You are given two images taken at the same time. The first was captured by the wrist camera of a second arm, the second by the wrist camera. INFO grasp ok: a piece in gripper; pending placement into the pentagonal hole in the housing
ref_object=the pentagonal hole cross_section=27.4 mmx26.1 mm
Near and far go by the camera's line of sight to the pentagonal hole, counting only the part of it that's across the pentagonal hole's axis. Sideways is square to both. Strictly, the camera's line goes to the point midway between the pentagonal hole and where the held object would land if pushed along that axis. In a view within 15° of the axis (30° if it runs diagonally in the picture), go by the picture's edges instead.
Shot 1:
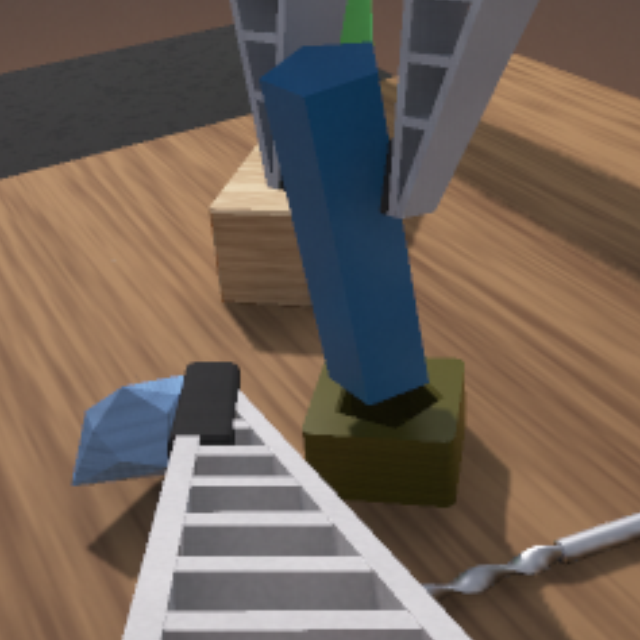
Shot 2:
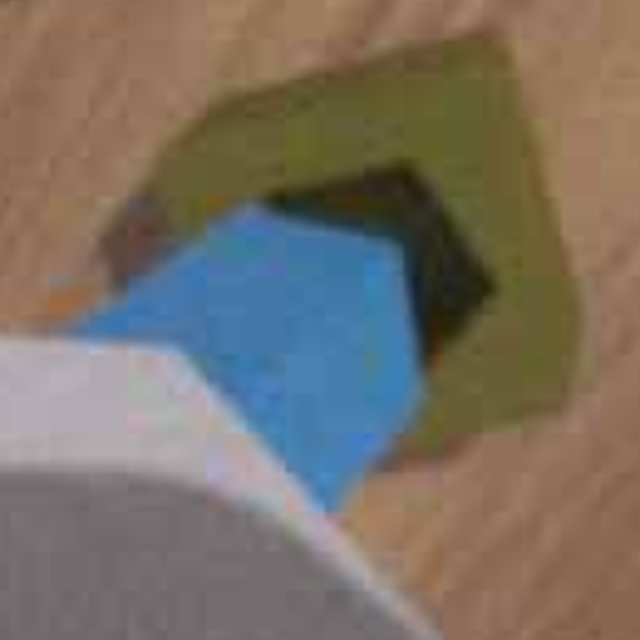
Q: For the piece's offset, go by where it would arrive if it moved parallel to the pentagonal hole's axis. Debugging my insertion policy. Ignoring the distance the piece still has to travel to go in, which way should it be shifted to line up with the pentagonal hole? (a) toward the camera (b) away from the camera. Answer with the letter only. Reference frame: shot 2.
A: a
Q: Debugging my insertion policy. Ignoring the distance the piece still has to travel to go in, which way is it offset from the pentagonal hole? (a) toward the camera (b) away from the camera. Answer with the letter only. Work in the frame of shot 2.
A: b
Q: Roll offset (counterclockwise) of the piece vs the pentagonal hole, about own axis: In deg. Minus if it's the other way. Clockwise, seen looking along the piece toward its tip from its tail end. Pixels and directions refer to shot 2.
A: -24
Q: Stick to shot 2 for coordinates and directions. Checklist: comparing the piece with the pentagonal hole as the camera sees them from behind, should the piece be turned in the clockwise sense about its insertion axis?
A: No
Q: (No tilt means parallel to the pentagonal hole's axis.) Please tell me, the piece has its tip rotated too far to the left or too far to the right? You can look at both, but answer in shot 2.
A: Too far to the right.
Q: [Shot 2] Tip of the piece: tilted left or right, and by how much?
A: Right by 8°
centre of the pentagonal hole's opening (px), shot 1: (386, 394)
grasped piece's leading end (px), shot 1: (382, 369)
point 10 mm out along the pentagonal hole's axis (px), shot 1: (384, 364)
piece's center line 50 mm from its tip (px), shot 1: (350, 209)
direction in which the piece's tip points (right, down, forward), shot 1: [0.20, 0.80, 0.57]
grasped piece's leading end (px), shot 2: (306, 330)
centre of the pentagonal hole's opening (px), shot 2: (363, 283)
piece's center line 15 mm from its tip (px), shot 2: (252, 380)
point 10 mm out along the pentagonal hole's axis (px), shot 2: (345, 318)
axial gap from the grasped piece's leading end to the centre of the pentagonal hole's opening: 11 mm
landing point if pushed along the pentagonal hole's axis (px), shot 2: (328, 291)
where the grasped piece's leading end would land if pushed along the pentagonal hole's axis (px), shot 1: (384, 403)
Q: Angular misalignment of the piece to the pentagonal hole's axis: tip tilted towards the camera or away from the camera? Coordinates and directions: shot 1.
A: away
